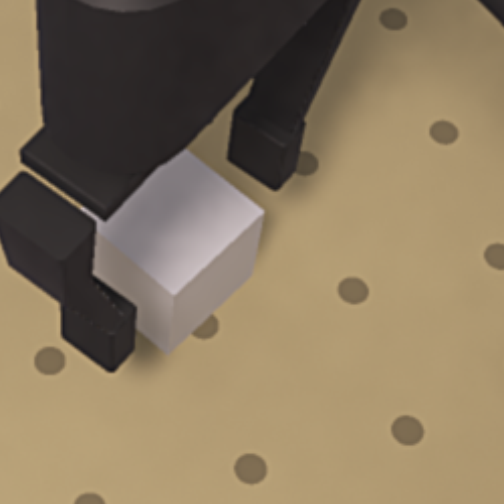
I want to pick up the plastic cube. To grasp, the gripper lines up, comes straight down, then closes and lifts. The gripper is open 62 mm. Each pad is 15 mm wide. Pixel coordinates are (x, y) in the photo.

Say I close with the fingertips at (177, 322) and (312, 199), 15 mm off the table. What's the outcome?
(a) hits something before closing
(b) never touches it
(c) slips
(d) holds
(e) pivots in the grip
a
